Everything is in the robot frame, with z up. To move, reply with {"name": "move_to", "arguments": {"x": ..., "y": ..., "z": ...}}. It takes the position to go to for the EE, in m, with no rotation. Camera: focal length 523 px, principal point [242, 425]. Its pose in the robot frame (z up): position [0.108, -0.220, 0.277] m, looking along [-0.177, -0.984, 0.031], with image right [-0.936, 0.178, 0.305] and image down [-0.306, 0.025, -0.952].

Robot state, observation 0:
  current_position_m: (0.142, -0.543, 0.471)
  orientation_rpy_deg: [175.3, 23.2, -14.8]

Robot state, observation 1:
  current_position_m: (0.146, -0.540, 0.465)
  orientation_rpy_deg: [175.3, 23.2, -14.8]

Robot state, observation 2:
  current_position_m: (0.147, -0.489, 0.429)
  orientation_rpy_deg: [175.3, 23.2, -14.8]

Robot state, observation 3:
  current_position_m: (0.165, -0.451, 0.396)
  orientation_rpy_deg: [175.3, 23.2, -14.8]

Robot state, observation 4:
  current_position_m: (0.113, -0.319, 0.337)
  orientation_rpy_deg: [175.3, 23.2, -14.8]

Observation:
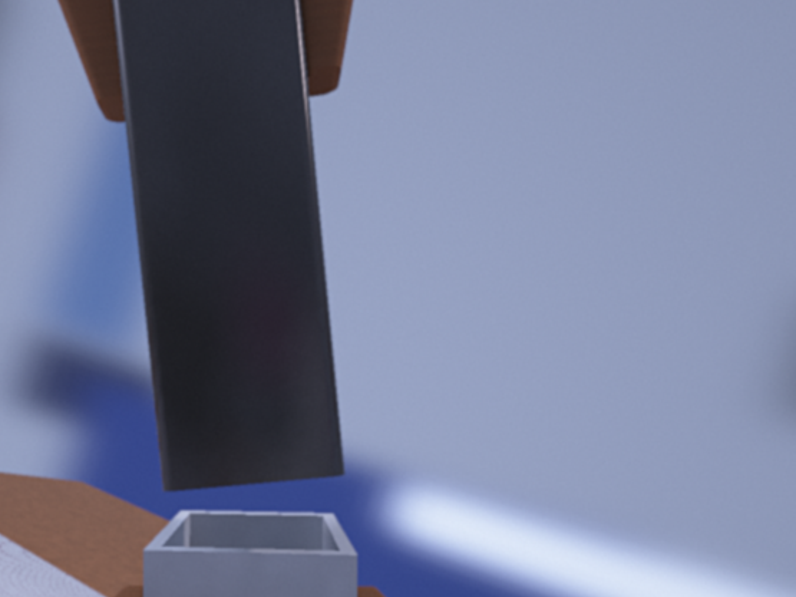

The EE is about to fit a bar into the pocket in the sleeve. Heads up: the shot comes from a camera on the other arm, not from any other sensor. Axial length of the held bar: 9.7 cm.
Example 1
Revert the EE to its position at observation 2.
{"name": "move_to", "arguments": {"x": 0.147, "y": -0.489, "z": 0.429}}
